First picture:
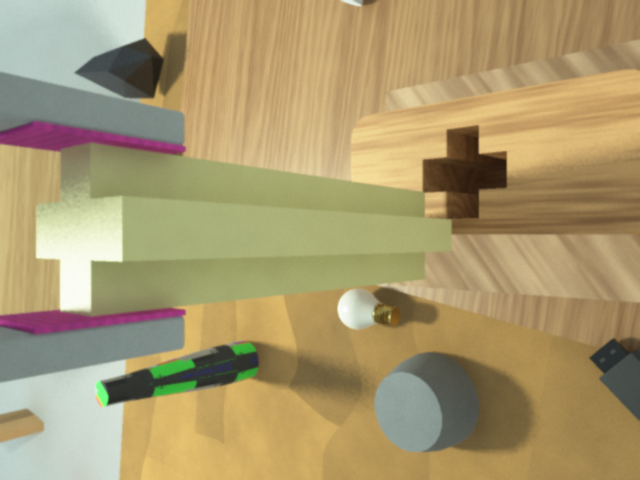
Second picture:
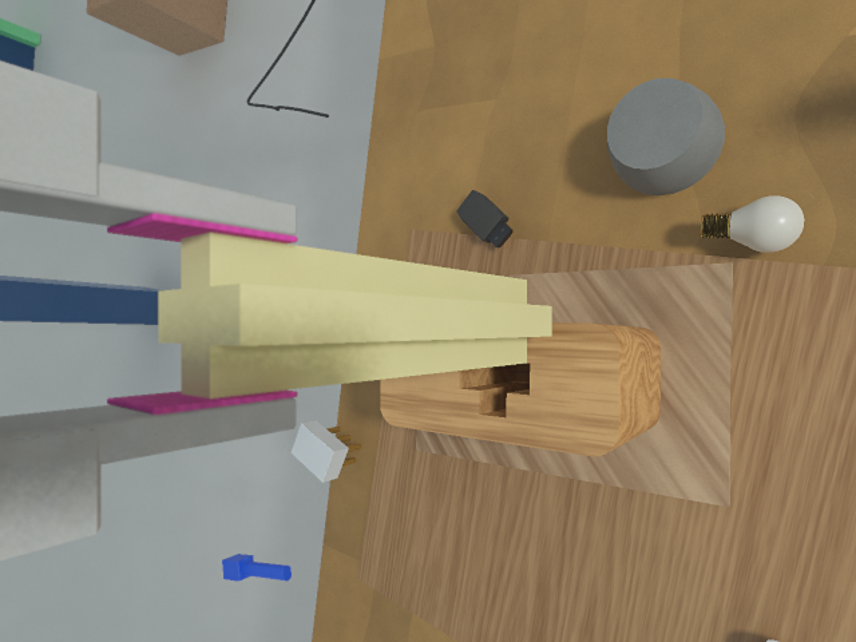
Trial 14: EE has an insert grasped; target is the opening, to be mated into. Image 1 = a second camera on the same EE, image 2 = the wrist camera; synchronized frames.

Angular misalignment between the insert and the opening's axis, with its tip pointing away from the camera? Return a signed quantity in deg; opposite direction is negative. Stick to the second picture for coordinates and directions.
-3
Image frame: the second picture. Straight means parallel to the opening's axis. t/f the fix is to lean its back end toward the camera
true
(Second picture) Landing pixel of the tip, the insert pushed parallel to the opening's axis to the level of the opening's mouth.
(526,322)
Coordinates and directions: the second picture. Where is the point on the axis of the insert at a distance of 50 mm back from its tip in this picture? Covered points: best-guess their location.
(441,320)
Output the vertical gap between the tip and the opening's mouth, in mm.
11.9 mm
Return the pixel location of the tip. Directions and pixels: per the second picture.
(513,321)
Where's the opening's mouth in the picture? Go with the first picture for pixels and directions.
(462,173)
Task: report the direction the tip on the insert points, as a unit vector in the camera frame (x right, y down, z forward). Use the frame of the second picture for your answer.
[0.62, 0.00, 0.78]
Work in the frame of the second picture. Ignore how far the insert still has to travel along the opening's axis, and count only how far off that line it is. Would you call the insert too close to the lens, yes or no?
Yes
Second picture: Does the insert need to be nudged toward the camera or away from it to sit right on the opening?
Away from it
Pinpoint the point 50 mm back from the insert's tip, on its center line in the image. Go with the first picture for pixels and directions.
(335,234)
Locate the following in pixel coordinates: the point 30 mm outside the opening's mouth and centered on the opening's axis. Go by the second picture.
(457,380)
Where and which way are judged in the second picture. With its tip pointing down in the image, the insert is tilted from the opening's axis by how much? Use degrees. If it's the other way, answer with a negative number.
-1
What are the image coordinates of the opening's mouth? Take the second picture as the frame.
(493,376)
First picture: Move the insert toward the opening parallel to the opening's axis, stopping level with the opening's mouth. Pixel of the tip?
(427,235)
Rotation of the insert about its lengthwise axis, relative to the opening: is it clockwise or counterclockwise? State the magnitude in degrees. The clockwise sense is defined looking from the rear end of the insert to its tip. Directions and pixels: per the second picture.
0°
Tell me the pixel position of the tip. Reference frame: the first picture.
(411,235)
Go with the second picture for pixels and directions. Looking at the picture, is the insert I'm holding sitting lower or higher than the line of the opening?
higher
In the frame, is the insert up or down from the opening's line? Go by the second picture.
It's up from the line in the frame.
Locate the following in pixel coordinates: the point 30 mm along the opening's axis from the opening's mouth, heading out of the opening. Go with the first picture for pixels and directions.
(422,166)
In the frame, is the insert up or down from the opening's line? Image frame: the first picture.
It's down from the line in the frame.
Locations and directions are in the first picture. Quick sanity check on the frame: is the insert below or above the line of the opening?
Below
